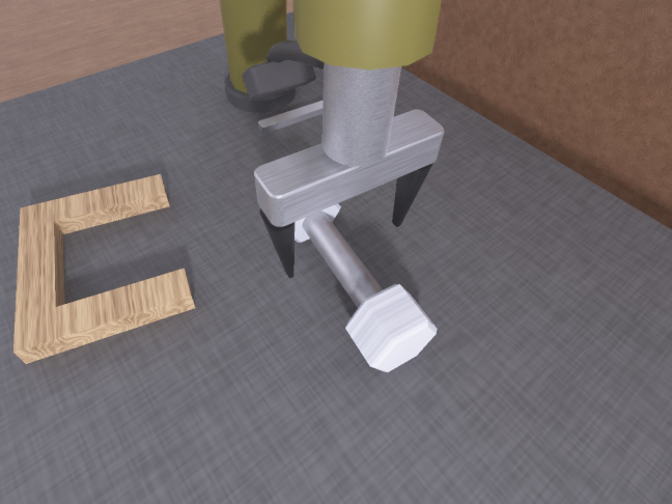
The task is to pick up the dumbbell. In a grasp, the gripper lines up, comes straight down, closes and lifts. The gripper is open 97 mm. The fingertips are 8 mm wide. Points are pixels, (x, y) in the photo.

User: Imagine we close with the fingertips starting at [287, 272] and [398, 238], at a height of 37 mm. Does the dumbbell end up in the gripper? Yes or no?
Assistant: No
